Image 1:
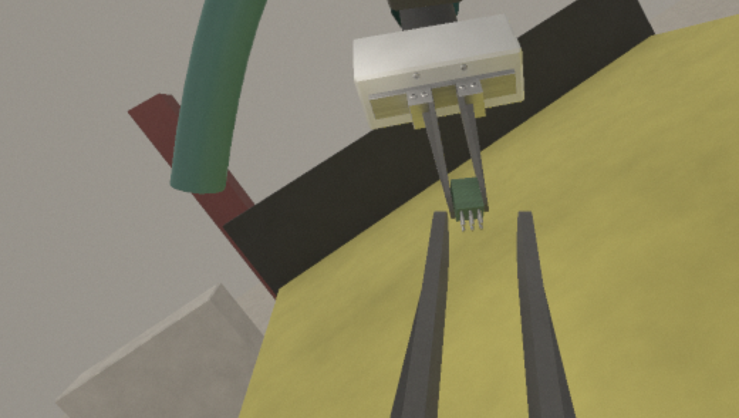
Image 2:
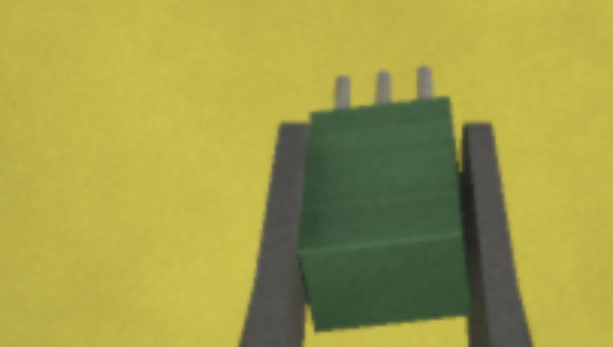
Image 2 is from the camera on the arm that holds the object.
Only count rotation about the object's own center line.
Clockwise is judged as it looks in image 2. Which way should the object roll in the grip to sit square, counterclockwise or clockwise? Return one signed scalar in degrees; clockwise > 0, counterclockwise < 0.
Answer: +7.7
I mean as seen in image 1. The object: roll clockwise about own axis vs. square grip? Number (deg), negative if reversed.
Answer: +7.7
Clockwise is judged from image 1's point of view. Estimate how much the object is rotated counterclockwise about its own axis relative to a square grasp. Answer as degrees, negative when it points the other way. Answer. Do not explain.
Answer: -7.7
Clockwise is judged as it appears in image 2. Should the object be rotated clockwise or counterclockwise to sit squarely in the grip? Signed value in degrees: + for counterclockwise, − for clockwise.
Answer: -7.7
